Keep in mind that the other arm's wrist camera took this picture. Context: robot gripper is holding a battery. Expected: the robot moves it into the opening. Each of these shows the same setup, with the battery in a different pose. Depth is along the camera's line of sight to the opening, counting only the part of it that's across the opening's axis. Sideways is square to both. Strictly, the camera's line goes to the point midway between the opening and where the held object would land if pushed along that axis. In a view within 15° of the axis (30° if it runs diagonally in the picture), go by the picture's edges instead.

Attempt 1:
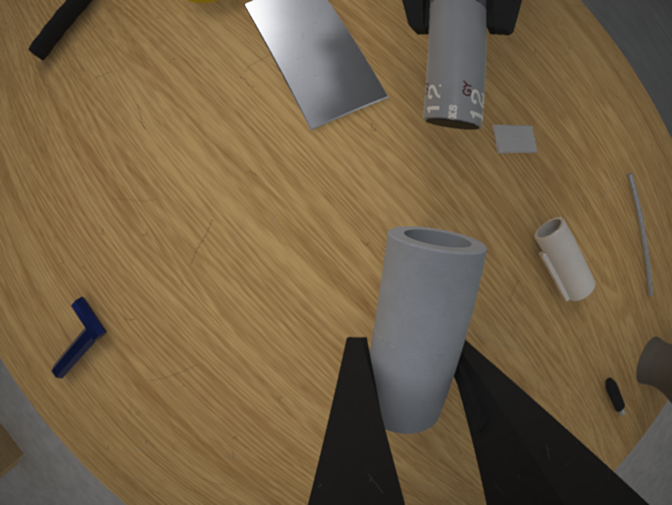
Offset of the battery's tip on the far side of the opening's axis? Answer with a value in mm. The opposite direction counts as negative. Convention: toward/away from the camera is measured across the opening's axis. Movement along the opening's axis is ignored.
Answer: 0
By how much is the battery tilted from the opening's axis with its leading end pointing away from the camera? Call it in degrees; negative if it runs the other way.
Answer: 0
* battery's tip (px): x=452, y=124
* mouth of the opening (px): x=437, y=237
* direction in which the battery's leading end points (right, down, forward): [-0.09, 0.96, 0.28]

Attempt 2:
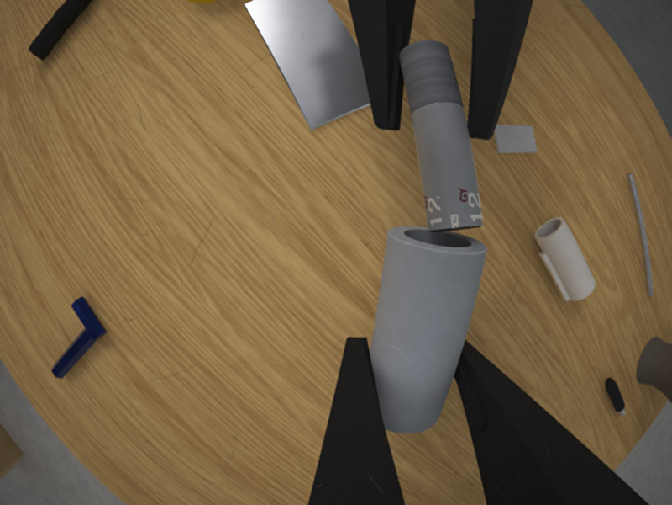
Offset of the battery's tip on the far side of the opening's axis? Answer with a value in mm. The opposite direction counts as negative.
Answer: 3
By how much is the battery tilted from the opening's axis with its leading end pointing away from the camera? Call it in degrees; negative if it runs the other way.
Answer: -11
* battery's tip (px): x=455, y=229
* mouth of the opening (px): x=437, y=237
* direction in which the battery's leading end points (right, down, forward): [0.10, 0.99, 0.00]

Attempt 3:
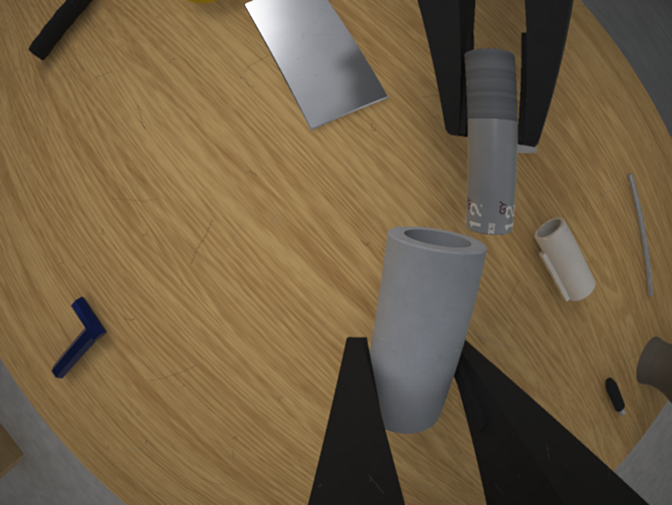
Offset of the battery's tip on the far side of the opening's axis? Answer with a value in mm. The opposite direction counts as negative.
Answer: 18
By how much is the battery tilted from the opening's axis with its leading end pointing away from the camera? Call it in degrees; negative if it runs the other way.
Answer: 5
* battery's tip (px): x=488, y=228
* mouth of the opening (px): x=437, y=237
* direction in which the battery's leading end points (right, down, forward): [0.04, 0.95, 0.32]

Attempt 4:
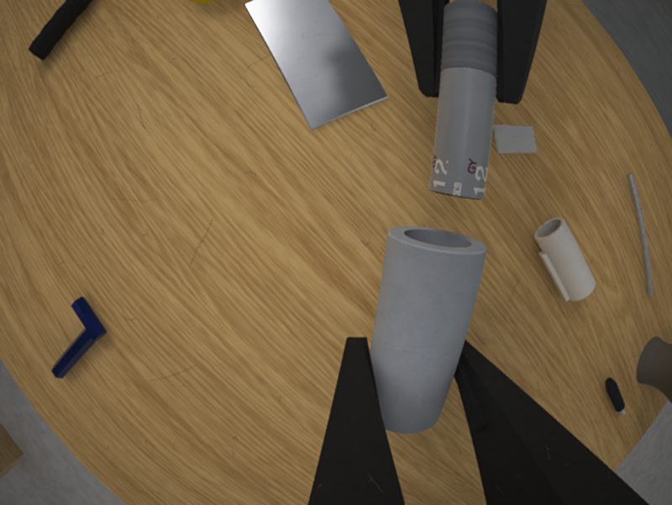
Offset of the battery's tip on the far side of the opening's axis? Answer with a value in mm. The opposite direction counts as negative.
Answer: 5
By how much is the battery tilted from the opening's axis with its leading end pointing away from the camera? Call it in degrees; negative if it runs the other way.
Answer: 0
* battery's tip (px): x=456, y=194
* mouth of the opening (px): x=437, y=237
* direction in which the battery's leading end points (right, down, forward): [-0.09, 0.95, 0.28]

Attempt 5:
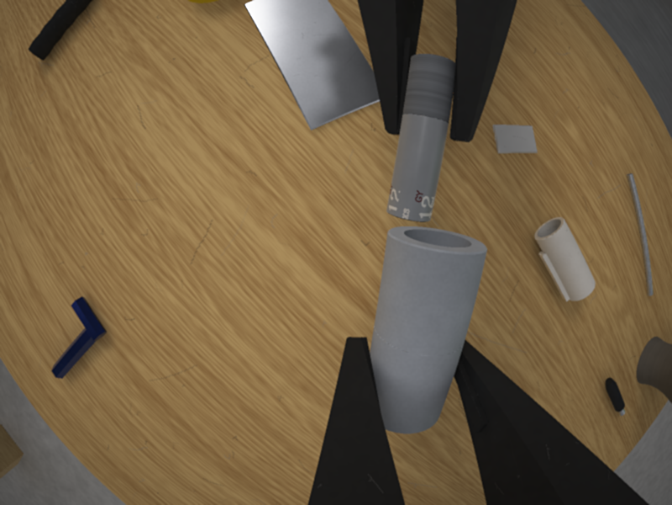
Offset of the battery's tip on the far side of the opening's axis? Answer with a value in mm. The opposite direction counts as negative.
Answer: 23
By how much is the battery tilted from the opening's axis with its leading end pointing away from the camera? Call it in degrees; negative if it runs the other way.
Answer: 2
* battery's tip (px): x=408, y=216
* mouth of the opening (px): x=437, y=237
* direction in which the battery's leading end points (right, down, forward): [-0.14, 0.94, 0.32]

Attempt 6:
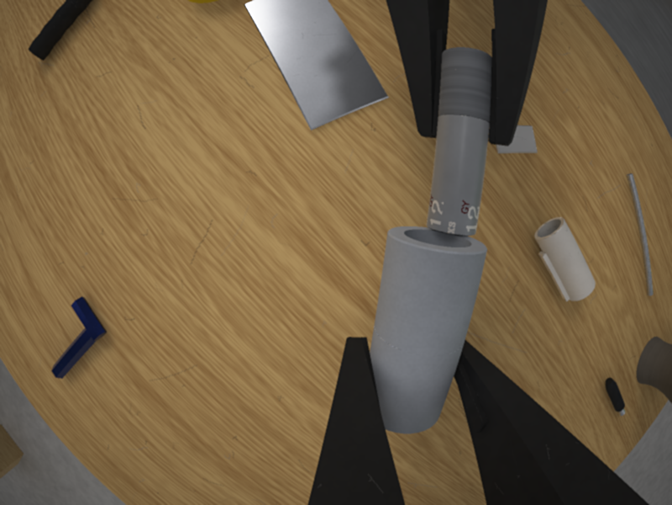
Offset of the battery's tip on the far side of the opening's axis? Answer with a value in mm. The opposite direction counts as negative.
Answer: 12
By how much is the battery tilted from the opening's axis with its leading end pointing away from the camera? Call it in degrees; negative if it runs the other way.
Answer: 0
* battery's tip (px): x=450, y=230
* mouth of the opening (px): x=437, y=237
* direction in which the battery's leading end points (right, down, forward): [-0.08, 0.96, 0.27]

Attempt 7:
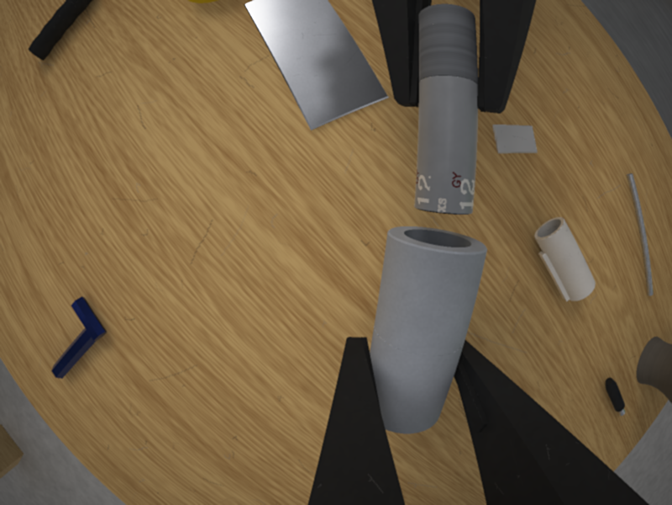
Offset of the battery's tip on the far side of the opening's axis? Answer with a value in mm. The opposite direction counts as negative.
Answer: 0
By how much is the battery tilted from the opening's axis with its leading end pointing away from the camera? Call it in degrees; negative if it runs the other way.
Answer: -2
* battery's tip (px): x=443, y=210
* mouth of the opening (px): x=437, y=237
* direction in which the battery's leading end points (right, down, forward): [-0.04, 0.97, 0.23]

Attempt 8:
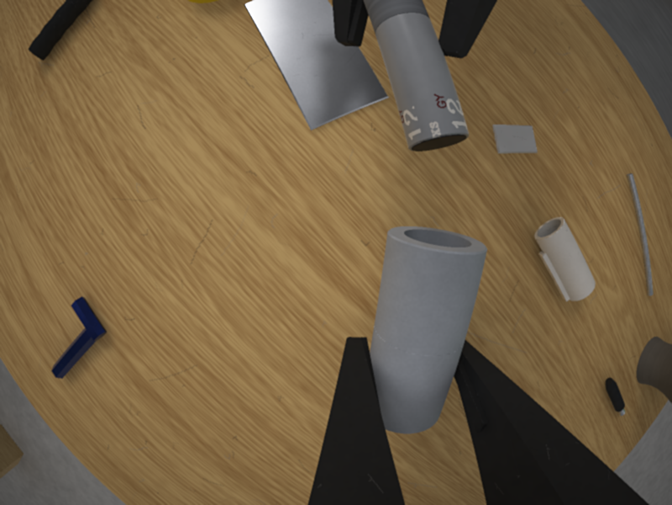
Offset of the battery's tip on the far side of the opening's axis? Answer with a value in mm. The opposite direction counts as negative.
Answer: -4
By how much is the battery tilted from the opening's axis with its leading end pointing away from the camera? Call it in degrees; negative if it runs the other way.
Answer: -6
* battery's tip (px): x=439, y=143
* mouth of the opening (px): x=437, y=237
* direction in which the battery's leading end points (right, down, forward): [0.21, 0.97, 0.06]
